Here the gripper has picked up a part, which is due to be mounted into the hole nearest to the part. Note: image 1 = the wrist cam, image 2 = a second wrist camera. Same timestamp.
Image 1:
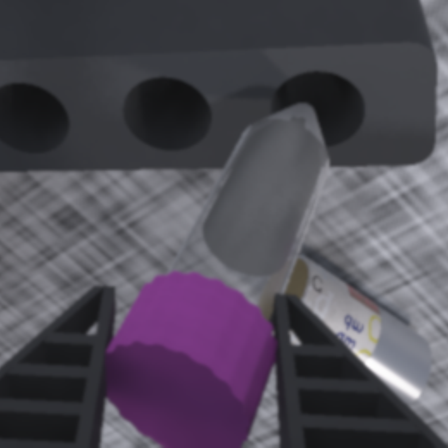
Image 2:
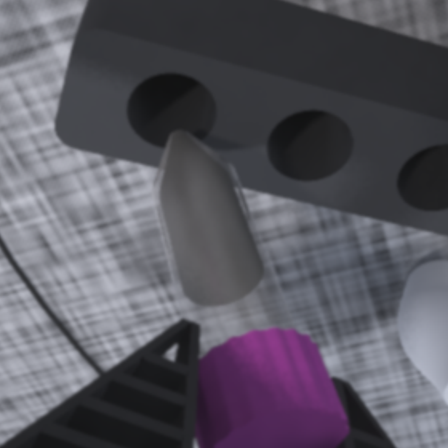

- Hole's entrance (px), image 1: (317, 110)
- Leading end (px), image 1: (303, 112)
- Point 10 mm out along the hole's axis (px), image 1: (318, 138)
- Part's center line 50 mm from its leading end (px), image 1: (227, 280)
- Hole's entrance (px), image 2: (171, 112)
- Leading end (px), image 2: (179, 137)
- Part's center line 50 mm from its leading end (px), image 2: (236, 320)
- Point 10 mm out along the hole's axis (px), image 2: (169, 137)
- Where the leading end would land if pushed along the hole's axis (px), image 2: (180, 125)
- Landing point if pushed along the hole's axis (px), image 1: (303, 99)

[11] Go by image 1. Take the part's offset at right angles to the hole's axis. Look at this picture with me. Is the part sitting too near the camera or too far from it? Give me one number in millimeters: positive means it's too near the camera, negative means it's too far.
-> +2.9 mm

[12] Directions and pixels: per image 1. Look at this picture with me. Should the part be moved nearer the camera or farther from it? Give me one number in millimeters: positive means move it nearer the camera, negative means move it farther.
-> -2.9 mm

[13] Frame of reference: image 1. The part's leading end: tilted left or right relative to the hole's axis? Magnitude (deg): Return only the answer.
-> Right, 14.3°

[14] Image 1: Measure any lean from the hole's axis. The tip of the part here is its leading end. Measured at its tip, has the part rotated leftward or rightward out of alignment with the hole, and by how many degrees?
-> Rightward, 14.3°
